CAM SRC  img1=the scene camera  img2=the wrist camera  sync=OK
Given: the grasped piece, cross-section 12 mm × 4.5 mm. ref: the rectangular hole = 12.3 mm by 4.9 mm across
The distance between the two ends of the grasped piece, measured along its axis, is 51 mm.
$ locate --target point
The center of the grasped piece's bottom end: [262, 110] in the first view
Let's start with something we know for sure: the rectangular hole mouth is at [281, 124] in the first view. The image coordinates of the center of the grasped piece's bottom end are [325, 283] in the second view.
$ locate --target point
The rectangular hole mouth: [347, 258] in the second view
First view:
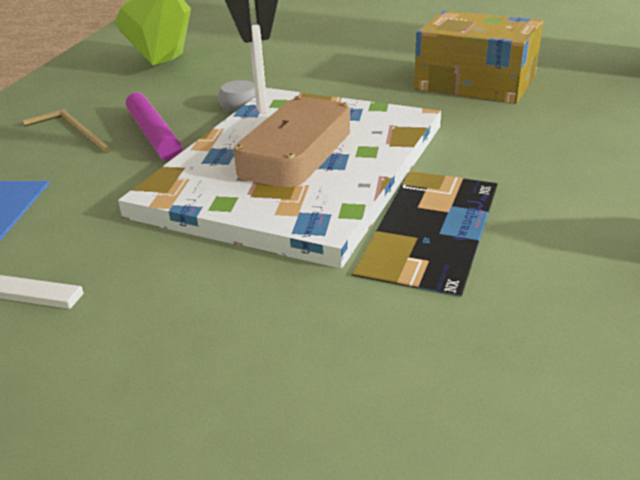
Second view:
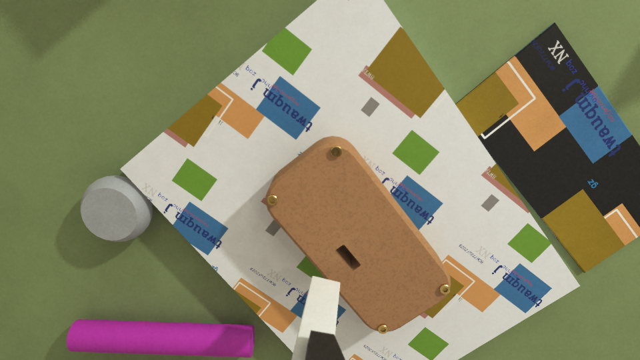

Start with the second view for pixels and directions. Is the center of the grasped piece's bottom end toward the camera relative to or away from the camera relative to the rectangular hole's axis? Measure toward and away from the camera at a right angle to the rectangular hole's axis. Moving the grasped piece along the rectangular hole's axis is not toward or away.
away

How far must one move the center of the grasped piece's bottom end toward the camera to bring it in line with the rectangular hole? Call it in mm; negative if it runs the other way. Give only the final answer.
+7.3

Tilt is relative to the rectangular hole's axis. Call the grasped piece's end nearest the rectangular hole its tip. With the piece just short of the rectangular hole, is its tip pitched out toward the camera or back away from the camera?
Back away from the camera

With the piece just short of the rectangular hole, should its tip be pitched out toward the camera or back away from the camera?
Out toward the camera

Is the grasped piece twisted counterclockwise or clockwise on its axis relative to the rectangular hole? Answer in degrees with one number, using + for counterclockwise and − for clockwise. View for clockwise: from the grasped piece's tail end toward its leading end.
+40

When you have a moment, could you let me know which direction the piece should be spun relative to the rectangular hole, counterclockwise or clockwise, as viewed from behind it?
Clockwise

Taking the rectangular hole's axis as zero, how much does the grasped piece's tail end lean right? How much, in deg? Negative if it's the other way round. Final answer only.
-5

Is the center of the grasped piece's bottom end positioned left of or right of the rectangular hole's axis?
left

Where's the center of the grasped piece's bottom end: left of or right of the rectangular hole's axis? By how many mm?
10.1 mm left
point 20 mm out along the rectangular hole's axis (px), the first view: [279, 92]
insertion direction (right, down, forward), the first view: [0.04, 0.83, 0.55]
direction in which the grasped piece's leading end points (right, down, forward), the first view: [0.05, 0.88, 0.47]
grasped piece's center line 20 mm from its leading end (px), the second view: [320, 310]
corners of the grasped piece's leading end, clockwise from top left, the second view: [313, 276], [339, 282], [337, 289], [311, 283]
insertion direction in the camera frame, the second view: [0.02, -0.27, 0.96]
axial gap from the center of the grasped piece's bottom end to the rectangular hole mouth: 7.0 mm
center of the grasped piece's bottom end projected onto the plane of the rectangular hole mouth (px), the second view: [325, 274]
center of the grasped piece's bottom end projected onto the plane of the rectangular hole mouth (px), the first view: [263, 121]
